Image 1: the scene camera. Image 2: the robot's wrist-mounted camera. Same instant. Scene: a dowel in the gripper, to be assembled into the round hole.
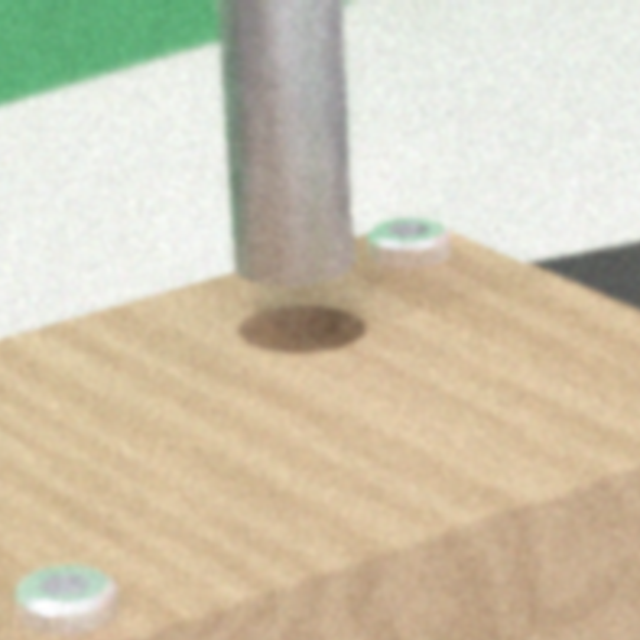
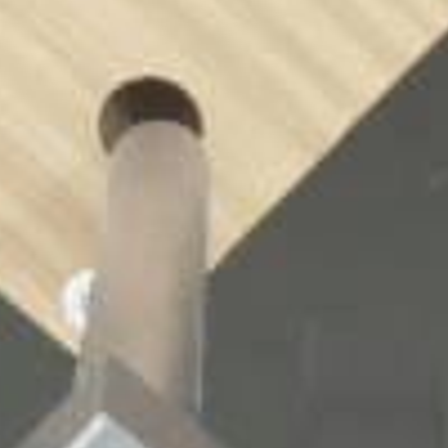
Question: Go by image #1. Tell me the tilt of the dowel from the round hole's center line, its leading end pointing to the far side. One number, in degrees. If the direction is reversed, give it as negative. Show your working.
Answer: Leading end at [294, 264]
10 mm back along its center line: [286, 127]
If it were straight, that would be at [291, 127]
The difference has a component of 0.1 px to the near side
At about 4.68 px/mm, that's 0.1 / 4.68 = 0.0 mm
Its tail end leans asin(0.0 / 10) = 0° that way
So: 0

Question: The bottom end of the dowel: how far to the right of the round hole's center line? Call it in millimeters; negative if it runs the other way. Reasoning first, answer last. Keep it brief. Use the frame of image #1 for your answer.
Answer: Leading end at [294, 264], round hole at [302, 329]
Gap along the axis ≈ 3.9 mm
Pushed straight in, it lands at [295, 315]
Its miss has a component of 6.5 px left
Scale that way ≈ 13.96 px/mm
Offset = 6.5 / 13.96 = 0.5 mm
So: -0.5

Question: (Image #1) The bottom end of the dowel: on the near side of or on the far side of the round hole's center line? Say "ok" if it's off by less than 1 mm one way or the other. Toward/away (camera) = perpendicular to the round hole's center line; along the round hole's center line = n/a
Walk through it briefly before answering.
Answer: Image #1: leading end at [294, 264], round hole at [302, 329]
Image #2: leading end at [159, 169], round hole at [150, 127]
Let g be the gap along the axis, d the offset away from image #1's camera, and s the offset to the right in image #1
s ≈ -0.5 mm
In image #1 it looks 4.6 mm out along the axis: 0.93 g + 0.37 d = 4.6
In image #2 it looks 3.3 mm out along the axis: 0.31 g + 0.87 d + 0.39 s = 3.3
Solving: g = 3.9 mm, d = 2.6 mm
So: far side

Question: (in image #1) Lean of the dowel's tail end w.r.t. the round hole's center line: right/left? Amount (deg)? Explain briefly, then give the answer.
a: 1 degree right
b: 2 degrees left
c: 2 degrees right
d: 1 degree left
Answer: Leading end at [294, 264]
10 mm back along its center line: [286, 127]
If it were straight, that would be at [291, 127]
The difference has a component of 4.5 px left
At about 14.31 px/mm, that's 4.5 / 14.31 = 0.3 mm
Its tail end leans asin(0.3 / 10) = 2° that way, so its leading end points right
So: b
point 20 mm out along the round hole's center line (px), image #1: [296, 52]
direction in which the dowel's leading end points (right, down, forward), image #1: [0.06, 0.84, 0.53]
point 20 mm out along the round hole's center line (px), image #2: [134, 203]
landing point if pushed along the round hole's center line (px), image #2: [162, 155]
